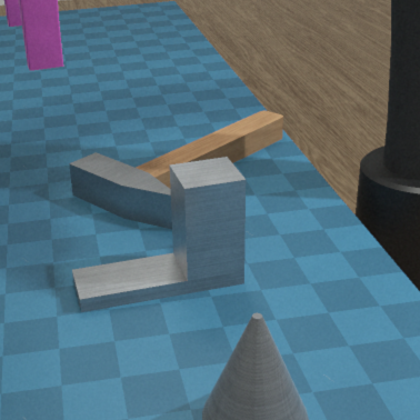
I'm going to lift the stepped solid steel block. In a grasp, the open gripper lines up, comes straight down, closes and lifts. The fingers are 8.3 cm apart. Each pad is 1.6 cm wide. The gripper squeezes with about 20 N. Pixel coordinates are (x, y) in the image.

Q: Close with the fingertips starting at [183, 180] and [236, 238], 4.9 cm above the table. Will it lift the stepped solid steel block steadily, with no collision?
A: Yes
